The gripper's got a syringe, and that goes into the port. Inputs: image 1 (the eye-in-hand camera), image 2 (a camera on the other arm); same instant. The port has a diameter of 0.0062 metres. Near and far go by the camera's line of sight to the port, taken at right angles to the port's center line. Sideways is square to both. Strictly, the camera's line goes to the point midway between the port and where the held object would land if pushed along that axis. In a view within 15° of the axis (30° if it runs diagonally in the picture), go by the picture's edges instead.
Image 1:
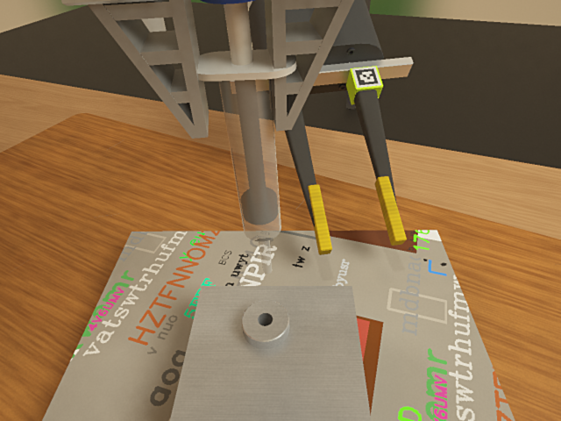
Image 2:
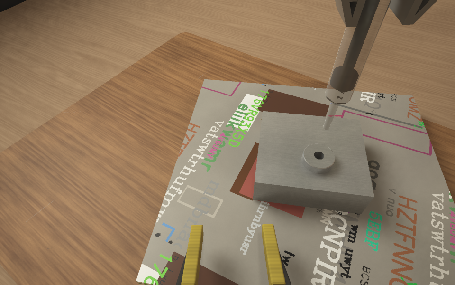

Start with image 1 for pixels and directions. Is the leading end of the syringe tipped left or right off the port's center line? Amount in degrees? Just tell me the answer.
Right, 1 degree

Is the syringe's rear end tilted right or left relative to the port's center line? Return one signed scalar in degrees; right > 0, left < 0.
-1

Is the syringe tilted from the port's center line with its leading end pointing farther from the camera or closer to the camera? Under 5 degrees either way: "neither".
neither

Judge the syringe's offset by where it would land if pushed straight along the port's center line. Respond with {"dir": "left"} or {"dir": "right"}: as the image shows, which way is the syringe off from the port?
{"dir": "right"}

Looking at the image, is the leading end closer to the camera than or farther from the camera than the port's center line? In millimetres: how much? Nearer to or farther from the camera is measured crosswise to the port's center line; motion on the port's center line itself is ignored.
Farther, 2.0 mm

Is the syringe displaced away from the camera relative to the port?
Yes
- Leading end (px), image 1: (267, 270)
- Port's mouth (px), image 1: (265, 319)
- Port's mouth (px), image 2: (319, 155)
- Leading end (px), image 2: (326, 127)
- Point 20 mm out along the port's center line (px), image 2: (327, 134)
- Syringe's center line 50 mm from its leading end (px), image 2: (357, 41)
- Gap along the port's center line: 27.6 mm
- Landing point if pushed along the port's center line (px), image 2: (315, 158)
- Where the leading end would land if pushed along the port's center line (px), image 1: (271, 314)

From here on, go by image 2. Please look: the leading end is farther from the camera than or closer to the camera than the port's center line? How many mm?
Closer, 3.0 mm
